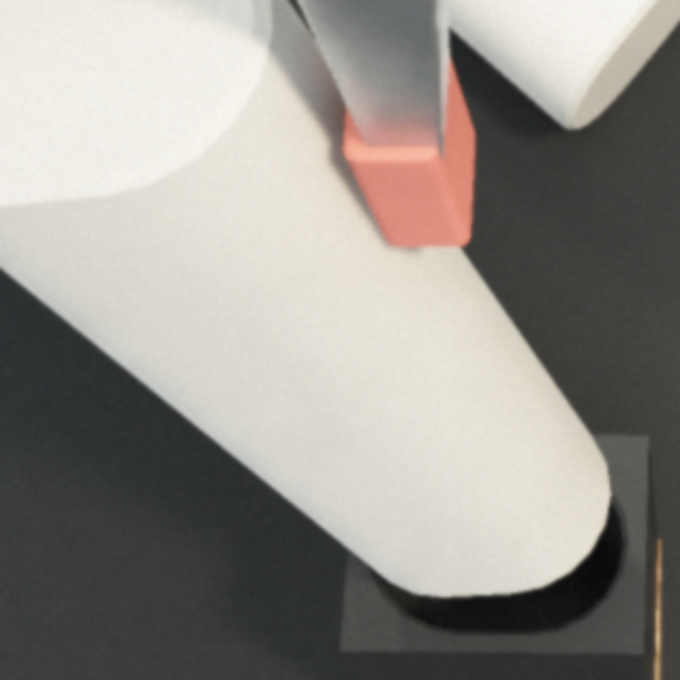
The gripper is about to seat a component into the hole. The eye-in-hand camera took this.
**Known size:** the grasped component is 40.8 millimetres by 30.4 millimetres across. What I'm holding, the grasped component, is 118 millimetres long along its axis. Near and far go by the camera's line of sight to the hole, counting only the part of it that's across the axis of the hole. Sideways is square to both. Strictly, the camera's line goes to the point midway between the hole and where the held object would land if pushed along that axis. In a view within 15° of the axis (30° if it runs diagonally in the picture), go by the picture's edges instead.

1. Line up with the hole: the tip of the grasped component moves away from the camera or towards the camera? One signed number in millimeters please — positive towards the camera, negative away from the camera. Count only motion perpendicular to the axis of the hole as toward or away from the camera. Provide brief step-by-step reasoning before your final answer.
Leading end at [485, 504], hole at [497, 540]
Gap along the axis ≈ 16.3 mm
Pushed straight in, it lands at [497, 540]
Its miss has a component of 0.0 px away from the camera
Scale that way ≈ 5.67 px/mm
Offset = 0.0 / 5.67 = 0.0 mm
=> 0.0
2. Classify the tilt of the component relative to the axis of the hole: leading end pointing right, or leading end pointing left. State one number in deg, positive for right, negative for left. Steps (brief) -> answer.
Leading end at [485, 504]
50 mm back along its center line: [356, 366]
If it were straight, that would be at [434, 359]
The difference has a component of 76.9 px left
At about 7.9 px/mm, that's 76.9 / 7.9 = 9.7 mm
Its back end leans asin(9.7 / 50) = 11° that way, so its leading end points right
=> 11
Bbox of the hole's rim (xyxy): [373, 454, 621, 629]
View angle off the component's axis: 28 degrees
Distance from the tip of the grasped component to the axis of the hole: 0.0 mm
